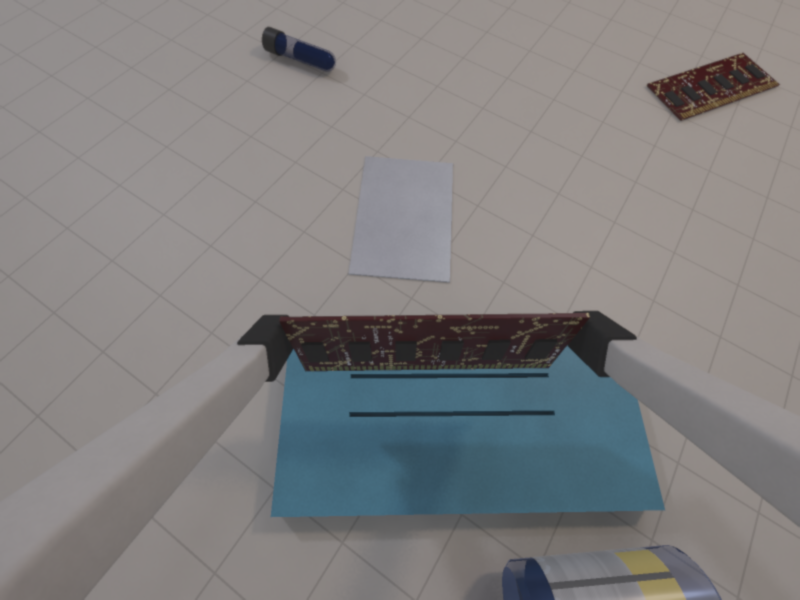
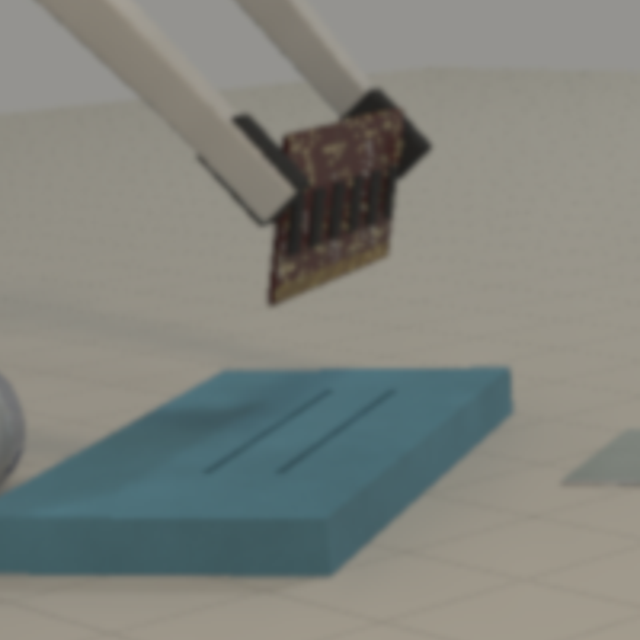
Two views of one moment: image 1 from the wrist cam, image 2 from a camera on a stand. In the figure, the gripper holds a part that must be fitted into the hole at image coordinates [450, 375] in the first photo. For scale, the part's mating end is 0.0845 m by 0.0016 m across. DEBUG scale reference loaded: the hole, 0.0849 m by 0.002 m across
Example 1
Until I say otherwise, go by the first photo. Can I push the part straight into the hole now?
Not yet. Tilt the part's rear end 10.1 degrees down in the image, pivoting on its lower end. Shift the part 13 mm right and 4 mm up in the image. Then push it straight in.
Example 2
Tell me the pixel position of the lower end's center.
x=427, y=367
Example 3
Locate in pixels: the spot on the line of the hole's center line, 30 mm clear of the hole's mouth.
x=463, y=357
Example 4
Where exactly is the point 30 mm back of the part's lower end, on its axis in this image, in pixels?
x=433, y=325
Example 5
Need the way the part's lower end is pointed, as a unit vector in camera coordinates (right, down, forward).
[0.00, 0.55, 0.84]
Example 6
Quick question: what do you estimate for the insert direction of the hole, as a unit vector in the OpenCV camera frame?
[-0.03, 0.39, 0.92]
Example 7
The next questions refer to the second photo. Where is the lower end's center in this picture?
x=332, y=279
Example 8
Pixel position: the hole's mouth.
x=340, y=428
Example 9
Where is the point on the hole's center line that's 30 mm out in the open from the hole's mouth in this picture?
x=330, y=291
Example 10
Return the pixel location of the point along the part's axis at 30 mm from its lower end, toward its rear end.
x=346, y=142
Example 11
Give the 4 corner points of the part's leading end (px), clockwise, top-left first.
x=269, y=304, x=379, y=257, x=386, y=258, x=276, y=305
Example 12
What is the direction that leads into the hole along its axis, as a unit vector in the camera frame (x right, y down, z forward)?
[0.05, 0.96, 0.26]
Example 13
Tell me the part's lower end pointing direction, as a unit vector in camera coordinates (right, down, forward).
[-0.13, 0.95, 0.27]
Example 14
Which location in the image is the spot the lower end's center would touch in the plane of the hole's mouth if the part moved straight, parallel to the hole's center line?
x=342, y=416
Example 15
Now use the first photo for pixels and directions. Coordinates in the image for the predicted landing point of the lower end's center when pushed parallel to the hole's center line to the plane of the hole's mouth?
x=420, y=384
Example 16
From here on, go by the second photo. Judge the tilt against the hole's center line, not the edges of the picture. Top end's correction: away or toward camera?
away
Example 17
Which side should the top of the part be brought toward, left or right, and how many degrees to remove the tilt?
Left, 10.1°
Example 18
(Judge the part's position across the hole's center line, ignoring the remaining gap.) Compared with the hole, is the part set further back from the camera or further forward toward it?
Further back
